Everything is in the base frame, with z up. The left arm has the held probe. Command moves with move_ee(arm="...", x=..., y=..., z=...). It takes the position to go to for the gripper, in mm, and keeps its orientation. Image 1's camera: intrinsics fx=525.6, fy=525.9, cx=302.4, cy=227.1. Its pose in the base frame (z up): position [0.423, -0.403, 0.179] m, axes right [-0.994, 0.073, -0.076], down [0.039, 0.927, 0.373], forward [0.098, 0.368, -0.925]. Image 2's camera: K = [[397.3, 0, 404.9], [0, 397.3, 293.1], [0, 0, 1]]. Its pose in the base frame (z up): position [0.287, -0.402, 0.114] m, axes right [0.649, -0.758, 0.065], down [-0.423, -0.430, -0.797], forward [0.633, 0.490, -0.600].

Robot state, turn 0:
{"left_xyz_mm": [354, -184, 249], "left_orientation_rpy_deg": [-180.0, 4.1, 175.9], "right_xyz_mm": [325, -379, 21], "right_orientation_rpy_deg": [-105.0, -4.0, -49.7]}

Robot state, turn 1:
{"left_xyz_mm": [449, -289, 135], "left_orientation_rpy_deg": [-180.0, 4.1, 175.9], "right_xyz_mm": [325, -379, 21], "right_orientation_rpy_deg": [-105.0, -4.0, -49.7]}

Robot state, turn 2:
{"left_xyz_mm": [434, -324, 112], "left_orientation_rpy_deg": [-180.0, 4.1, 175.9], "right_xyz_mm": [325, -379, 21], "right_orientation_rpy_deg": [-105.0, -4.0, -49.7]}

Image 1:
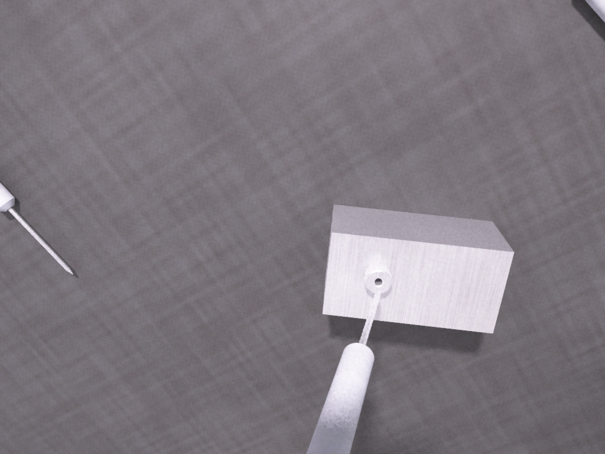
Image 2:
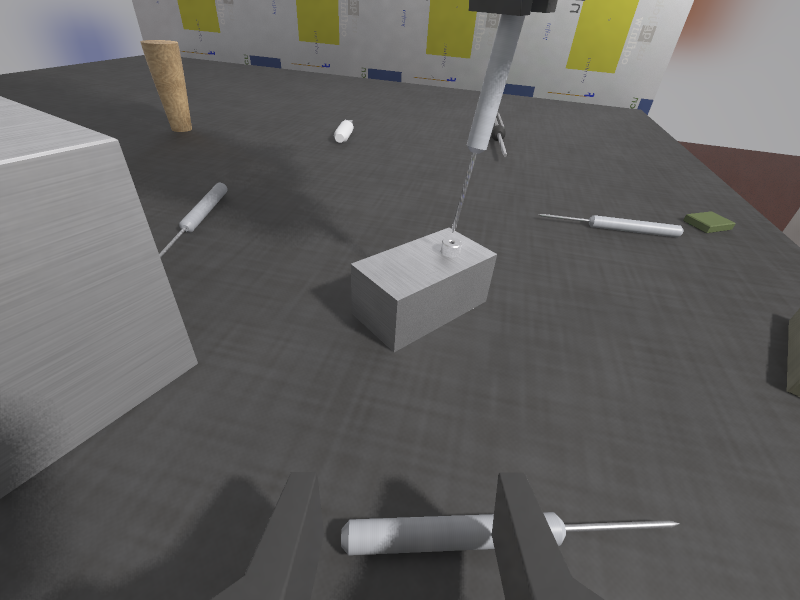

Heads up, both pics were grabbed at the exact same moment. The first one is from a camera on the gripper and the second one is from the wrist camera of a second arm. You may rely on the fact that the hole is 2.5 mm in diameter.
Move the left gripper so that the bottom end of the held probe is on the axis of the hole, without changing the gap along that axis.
move_ee(arm="left", x=434, y=-324, z=112)
